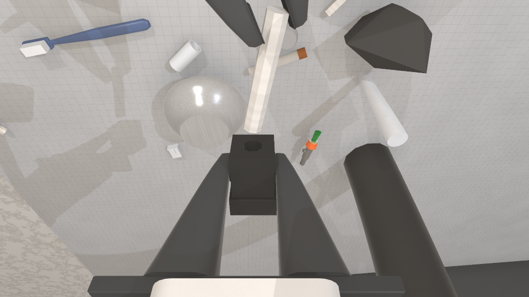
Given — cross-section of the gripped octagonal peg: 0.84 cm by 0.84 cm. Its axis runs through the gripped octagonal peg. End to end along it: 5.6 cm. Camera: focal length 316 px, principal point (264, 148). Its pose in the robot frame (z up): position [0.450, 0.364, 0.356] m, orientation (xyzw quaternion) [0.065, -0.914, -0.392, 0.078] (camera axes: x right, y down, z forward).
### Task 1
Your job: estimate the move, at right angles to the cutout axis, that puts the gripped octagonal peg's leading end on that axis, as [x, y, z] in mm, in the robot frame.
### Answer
[-0.1, 0.4, -1.9]

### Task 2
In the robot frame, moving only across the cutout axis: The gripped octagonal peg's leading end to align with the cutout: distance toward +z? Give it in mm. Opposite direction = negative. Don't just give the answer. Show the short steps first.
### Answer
Move to the right ≈ 0.0 mm, along [-0.98, -0.17, 0.05]
Move further from the camera ≈ 2.0 mm, along [-0.08, 0.20, -0.98]
z: 0.0 × 0.05 + 2.0 × -0.98 = -2.0 mm
Final answer: -2.0

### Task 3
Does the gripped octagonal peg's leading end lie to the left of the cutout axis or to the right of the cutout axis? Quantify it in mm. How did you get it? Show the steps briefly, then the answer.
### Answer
Leading end at (252, 127), cutout at (252, 145)
Gap along the axis ≈ 12.1 mm
Pushed straight in, it lands at (252, 148)
Its miss has a component of 0.0 px to the right
Scale that way ≈ 1.97 px/mm
Offset = 0.0 / 1.97 = 0.0 mm
Final answer: 0.0 mm

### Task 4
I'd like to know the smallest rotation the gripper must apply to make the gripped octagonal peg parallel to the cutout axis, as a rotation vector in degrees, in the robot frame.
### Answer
[7, -1, 10]

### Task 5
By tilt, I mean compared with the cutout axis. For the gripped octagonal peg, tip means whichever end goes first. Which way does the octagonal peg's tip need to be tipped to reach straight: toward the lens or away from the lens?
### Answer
Toward the lens, by 7°.

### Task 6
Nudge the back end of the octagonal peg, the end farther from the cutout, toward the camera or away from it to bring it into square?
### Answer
Away from it

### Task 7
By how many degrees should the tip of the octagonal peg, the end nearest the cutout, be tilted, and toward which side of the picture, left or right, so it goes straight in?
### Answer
11° to the right

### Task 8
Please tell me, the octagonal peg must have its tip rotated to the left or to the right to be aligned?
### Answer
To the right.

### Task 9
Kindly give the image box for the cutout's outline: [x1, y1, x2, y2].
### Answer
[243, 140, 261, 151]

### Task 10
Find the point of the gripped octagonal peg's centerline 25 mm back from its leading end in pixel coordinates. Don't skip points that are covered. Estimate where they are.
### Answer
(262, 82)

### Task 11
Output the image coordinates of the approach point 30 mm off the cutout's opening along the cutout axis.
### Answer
(251, 91)
